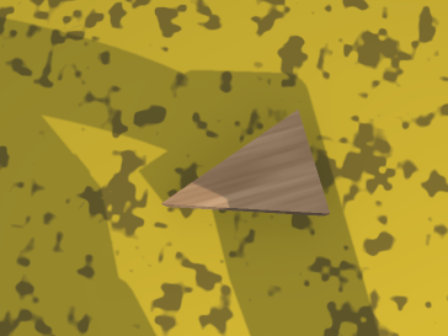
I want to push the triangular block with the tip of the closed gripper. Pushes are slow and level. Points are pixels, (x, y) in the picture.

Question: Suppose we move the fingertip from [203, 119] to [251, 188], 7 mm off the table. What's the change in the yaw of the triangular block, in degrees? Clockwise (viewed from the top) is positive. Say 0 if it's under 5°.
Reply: -34
